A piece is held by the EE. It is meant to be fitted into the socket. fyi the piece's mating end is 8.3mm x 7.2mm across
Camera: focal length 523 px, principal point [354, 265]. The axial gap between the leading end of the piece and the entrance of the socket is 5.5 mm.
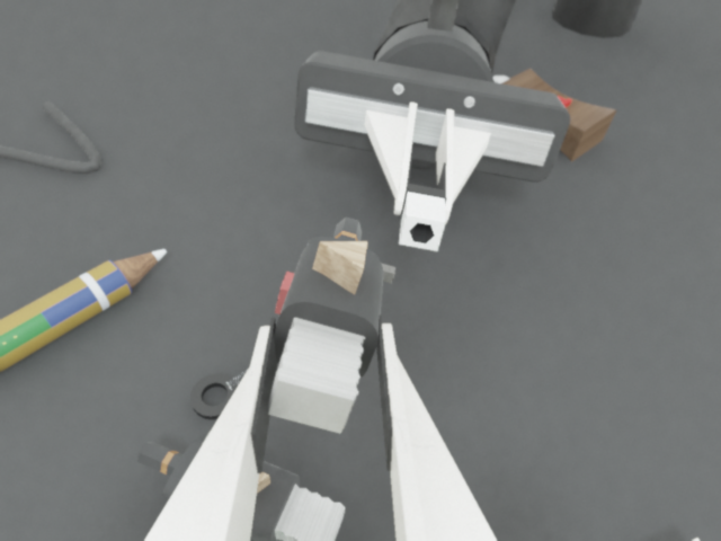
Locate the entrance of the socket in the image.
[421, 233]

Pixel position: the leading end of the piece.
[349, 228]

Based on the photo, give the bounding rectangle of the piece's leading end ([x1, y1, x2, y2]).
[337, 217, 361, 238]

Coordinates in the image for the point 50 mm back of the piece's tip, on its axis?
[327, 326]

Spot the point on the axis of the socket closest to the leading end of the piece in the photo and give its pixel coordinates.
[421, 242]

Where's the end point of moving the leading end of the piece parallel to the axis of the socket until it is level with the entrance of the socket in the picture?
[351, 219]

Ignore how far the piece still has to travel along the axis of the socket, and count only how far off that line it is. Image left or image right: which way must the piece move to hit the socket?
Image right

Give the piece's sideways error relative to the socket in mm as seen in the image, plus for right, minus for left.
-23.0 mm

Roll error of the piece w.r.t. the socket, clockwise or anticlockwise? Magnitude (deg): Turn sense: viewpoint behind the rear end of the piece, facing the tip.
clockwise, 7°

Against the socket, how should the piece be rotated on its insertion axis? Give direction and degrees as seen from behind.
Anticlockwise 7°

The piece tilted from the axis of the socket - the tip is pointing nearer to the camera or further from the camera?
further

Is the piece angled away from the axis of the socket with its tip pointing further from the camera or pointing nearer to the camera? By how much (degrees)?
further, 2°

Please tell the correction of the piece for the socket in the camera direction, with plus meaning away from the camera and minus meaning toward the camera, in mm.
+1.4 mm
